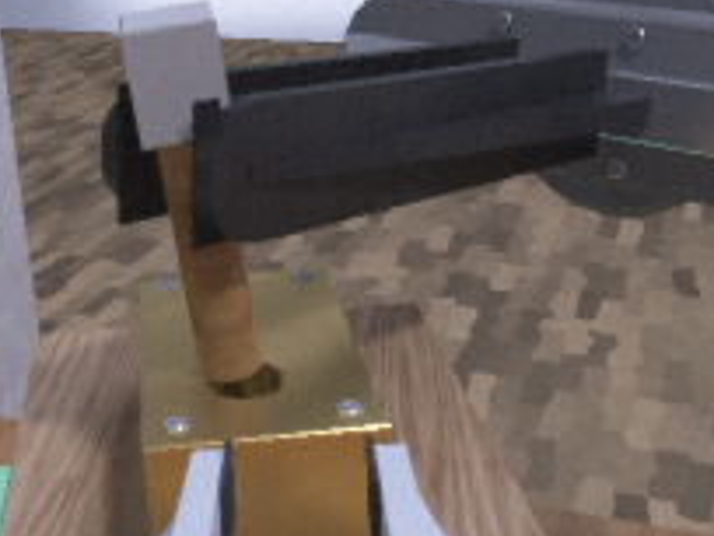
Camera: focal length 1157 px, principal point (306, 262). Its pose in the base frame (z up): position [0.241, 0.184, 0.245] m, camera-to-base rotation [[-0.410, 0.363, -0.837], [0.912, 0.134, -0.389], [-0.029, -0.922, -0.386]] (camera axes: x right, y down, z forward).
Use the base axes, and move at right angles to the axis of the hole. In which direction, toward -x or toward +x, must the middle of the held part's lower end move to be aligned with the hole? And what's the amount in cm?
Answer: 0.22 cm +x
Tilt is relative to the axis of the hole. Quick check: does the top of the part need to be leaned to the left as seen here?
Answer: No.
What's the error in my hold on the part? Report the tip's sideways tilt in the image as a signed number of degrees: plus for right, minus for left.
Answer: 6°
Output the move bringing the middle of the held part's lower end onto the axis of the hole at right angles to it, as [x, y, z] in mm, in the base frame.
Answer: [2.2, 4.1, 0.0]
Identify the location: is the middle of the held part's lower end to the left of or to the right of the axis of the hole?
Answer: left
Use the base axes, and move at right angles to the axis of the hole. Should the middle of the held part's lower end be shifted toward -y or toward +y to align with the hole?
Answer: +y
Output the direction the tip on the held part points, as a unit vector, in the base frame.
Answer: [-0.07, 0.09, -0.99]
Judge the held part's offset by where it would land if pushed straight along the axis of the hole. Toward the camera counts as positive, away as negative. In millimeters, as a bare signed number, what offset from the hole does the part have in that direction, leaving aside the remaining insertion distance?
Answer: -3.9
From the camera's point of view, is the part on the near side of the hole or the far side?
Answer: The far side.
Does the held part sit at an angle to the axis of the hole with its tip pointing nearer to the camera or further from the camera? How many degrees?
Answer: 1 degree further
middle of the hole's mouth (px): (246, 379)
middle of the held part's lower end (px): (231, 365)
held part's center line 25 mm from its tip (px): (206, 234)
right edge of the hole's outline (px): (281, 377)
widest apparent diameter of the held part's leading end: 62 px
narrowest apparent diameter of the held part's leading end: 30 px
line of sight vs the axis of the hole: 62 degrees
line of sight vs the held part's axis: 61 degrees
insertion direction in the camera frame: [0.03, 0.92, 0.39]
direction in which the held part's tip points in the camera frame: [0.14, 0.90, 0.41]
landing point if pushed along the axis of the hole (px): (231, 369)
